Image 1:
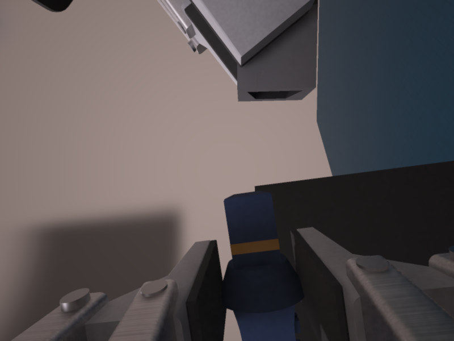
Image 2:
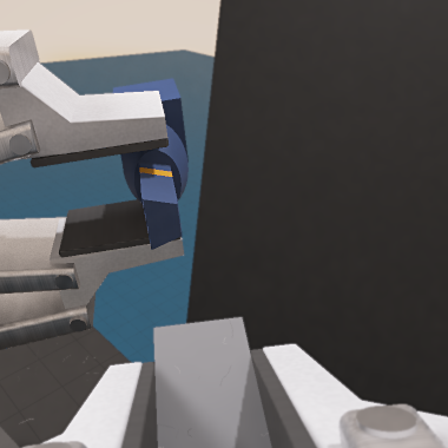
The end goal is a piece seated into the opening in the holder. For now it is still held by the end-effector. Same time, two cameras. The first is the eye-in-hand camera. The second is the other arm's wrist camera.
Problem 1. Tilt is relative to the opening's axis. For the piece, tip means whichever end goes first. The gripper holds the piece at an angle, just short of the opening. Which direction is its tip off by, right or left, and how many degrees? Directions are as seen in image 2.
Right, 2 degrees
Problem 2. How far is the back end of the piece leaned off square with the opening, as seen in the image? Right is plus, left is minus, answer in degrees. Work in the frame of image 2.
-2°
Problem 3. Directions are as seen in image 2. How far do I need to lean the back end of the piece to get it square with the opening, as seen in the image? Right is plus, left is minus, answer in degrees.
2°
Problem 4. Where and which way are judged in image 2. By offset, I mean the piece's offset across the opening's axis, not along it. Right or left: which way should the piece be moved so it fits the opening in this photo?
right
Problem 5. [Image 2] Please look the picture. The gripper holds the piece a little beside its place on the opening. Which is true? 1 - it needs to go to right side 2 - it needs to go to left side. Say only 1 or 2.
1
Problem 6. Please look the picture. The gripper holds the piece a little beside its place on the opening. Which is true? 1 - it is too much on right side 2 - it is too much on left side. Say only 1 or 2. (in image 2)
2
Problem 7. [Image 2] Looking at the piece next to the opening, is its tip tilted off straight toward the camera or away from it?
Its tip is tilted off toward the camera.
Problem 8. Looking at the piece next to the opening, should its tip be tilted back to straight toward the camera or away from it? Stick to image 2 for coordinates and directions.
Its tip should be tilted back away from the camera.
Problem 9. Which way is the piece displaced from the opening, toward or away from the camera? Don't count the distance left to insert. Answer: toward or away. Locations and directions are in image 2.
toward
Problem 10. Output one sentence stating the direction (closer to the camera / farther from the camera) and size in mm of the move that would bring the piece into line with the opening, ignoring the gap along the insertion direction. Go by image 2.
Move it 7.7 mm farther from the camera.
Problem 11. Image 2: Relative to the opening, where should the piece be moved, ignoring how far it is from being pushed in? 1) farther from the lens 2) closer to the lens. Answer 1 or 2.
1
